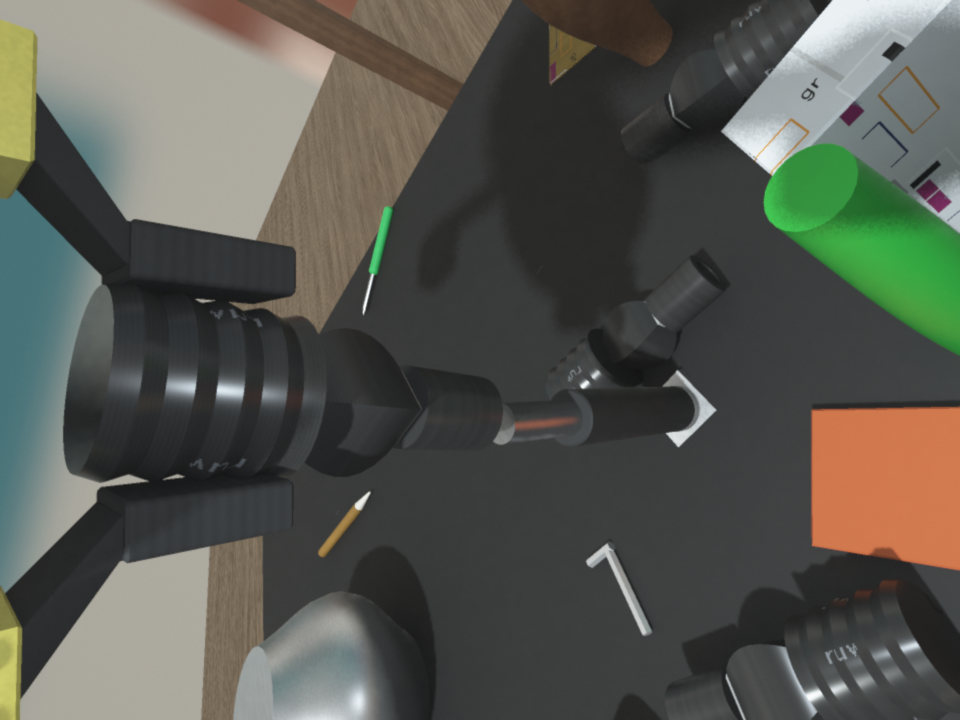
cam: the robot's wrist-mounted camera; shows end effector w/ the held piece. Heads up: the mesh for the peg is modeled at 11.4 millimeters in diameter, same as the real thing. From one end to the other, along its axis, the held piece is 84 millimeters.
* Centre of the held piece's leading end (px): [476, 413]
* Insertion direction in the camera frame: [0.70, 0.02, 0.72]
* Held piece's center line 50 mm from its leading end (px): [293, 396]
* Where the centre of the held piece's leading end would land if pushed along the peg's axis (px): [506, 411]
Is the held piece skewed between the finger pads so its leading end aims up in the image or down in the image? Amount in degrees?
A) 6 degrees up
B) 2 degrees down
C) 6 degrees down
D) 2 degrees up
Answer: C
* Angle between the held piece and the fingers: 6 degrees
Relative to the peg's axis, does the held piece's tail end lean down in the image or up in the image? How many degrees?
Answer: Up, 6 degrees
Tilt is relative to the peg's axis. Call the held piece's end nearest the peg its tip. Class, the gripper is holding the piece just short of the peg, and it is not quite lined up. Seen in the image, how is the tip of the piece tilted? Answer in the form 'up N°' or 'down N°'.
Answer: down 6°
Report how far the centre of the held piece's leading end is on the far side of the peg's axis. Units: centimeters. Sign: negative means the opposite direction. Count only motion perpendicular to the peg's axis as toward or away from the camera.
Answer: -0.27
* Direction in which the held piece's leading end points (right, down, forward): [0.70, 0.13, 0.70]
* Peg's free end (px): [499, 423]
